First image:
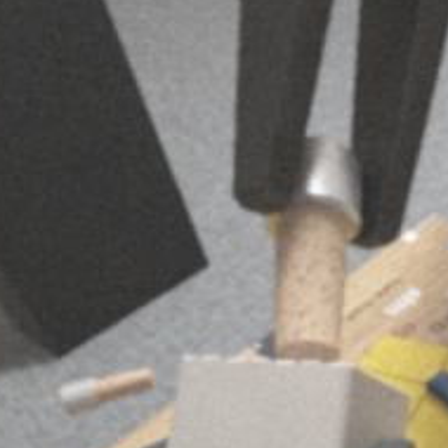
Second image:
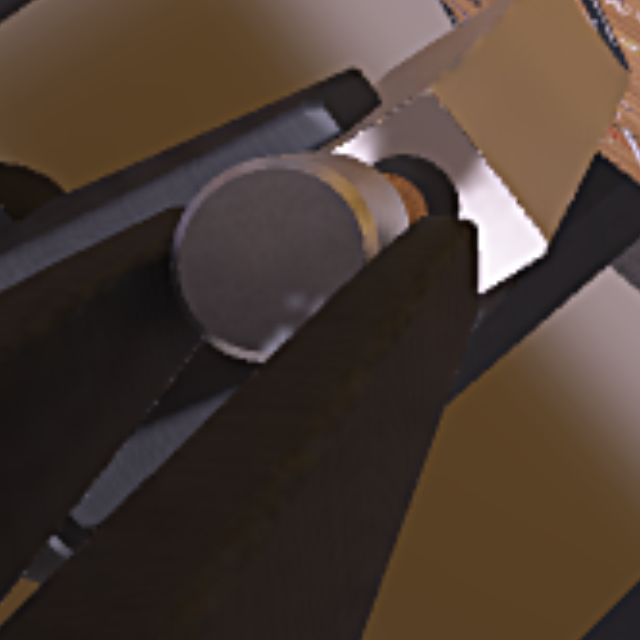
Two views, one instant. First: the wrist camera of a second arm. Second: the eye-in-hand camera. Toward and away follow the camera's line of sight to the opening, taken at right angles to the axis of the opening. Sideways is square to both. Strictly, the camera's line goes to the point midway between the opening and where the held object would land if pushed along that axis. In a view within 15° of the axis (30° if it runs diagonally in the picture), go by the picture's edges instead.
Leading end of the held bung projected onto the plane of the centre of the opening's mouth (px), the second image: [394, 203]
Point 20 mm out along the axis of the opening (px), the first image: [327, 269]
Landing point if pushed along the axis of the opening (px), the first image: [304, 381]
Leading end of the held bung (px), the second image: [381, 218]

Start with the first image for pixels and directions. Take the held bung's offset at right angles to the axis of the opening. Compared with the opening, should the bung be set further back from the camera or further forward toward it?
Further back

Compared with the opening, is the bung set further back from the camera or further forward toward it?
Further forward

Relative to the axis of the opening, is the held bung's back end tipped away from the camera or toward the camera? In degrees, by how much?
Away, 20.7°

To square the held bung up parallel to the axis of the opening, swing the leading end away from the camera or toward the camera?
Away
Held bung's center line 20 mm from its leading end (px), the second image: [339, 234]
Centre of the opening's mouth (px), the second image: [407, 204]
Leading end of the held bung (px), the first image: [307, 355]
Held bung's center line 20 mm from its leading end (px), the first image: [310, 259]
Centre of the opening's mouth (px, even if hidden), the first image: [312, 382]

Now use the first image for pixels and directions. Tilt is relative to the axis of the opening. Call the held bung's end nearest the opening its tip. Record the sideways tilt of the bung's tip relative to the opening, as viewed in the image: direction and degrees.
Right, 4.9°

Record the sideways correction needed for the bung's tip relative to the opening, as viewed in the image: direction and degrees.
Left, 4.9°

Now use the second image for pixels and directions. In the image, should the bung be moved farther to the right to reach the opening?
Yes

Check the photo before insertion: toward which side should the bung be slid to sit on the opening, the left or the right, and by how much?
The right, 1.3 mm
